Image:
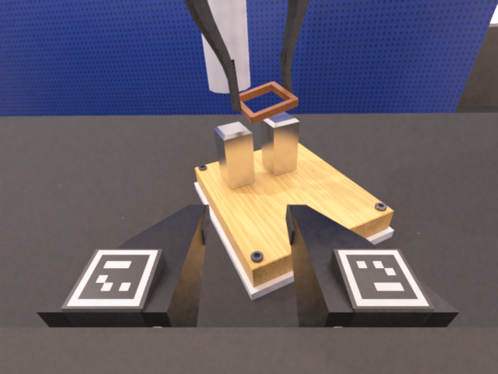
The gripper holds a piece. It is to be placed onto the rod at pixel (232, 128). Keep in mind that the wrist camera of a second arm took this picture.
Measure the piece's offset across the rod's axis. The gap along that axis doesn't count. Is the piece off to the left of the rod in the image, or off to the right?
It's off to the right.

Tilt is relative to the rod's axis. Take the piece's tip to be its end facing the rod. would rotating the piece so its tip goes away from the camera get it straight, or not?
no

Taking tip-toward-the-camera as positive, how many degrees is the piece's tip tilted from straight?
-9 degrees

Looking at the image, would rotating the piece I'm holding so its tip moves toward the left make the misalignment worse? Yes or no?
No

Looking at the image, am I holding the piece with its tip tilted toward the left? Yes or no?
No
